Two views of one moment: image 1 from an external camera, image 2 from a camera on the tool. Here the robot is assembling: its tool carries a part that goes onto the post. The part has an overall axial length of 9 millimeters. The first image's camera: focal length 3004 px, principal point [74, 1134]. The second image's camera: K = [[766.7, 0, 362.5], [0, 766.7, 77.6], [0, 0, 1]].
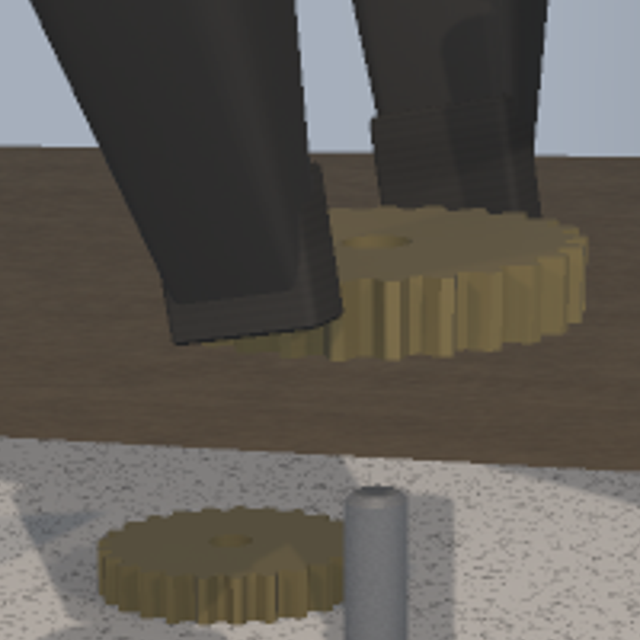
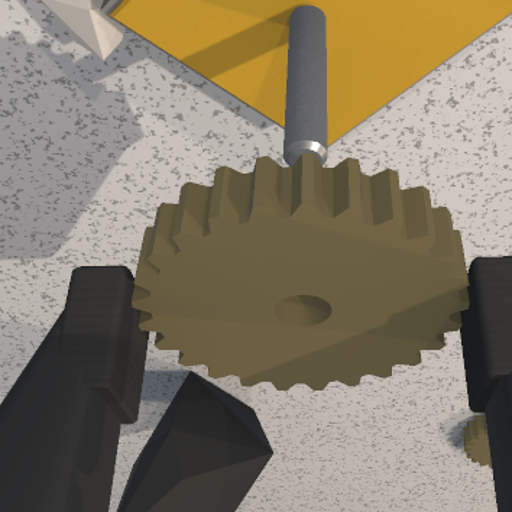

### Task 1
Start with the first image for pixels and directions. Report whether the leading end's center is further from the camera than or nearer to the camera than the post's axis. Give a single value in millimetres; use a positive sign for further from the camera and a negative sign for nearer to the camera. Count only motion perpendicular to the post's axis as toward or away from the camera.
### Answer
-0.1
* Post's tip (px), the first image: [376, 491]
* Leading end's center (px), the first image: [376, 316]
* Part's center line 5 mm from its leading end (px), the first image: [376, 274]
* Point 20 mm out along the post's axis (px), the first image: [376, 332]
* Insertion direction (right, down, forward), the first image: [0.04, 0.89, 0.45]
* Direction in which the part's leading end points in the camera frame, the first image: [0.04, 0.89, 0.45]
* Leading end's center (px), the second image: [304, 261]
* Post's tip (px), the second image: [305, 160]
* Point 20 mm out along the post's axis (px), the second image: [303, 251]
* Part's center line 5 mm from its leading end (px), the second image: [303, 288]
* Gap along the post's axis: 22.0 mm
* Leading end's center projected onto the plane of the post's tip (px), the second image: [306, 160]
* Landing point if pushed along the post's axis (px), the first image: [375, 491]
